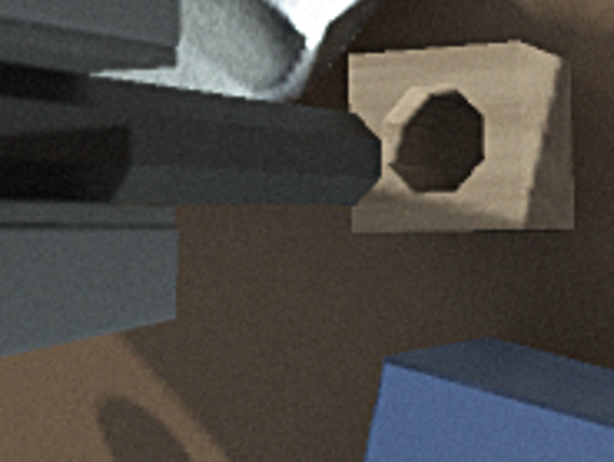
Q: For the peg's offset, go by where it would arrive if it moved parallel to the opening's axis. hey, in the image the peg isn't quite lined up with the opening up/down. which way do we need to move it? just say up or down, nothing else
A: up
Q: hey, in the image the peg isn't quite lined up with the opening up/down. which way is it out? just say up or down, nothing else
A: down
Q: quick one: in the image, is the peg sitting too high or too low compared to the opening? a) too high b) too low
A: b
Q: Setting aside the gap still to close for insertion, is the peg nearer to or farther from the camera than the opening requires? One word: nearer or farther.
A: farther
